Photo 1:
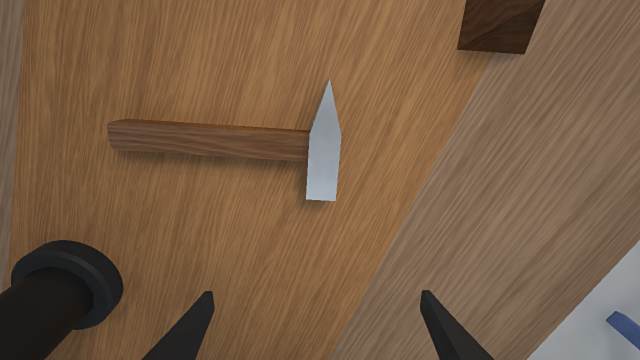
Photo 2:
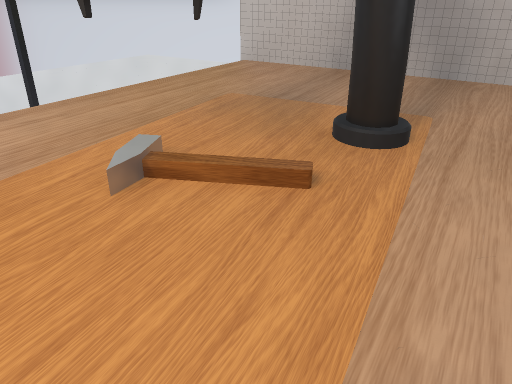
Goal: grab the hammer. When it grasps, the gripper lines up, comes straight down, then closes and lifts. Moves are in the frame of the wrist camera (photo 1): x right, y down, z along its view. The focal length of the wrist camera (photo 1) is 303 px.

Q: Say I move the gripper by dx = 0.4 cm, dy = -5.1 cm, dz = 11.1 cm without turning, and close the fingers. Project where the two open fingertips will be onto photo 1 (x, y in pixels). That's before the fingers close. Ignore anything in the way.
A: (265, 186) and (382, 186)

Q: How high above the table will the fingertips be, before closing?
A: 1.0 cm

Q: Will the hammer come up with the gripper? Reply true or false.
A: true
